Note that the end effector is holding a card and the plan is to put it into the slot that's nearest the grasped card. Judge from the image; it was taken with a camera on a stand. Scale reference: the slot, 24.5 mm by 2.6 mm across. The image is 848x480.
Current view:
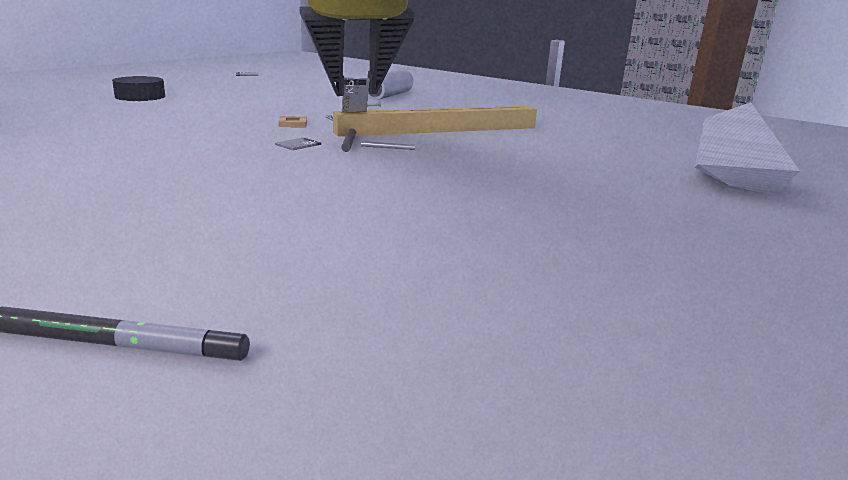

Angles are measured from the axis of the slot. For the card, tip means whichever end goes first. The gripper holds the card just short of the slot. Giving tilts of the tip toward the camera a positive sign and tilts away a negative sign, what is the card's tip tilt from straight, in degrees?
-9°
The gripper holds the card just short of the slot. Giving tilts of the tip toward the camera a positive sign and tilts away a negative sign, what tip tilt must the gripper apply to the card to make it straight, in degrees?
+9°
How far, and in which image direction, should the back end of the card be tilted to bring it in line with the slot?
4° to the left
